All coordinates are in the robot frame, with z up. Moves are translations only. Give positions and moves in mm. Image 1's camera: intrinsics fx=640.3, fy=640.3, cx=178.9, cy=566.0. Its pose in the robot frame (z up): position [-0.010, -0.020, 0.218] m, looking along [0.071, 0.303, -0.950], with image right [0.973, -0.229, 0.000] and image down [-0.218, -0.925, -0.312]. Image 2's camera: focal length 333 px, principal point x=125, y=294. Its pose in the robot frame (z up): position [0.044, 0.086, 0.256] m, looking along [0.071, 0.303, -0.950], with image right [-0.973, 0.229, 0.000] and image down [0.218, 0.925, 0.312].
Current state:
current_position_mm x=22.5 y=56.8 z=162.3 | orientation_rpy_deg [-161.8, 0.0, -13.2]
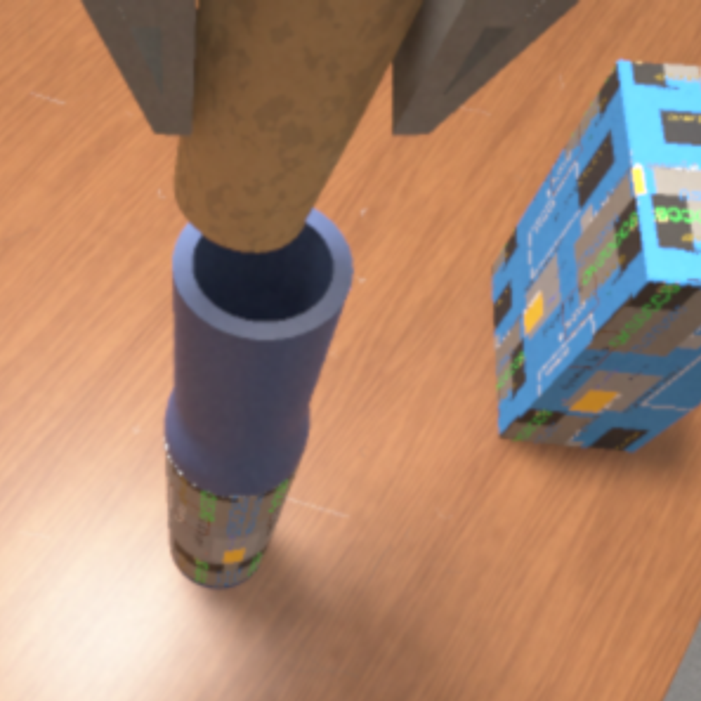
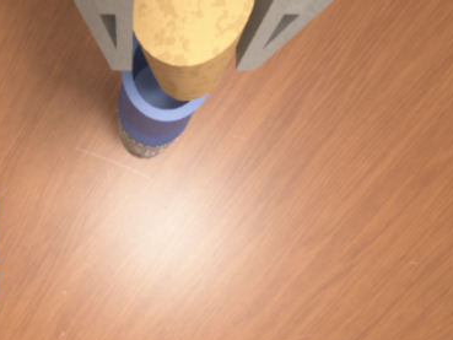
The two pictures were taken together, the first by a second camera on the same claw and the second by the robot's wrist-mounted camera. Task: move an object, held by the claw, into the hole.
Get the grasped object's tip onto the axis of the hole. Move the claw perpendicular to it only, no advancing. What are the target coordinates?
x=26.7 y=54.4 z=162.3
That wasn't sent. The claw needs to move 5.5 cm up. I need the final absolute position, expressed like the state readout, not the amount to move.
x=22.5 y=56.8 z=217.3
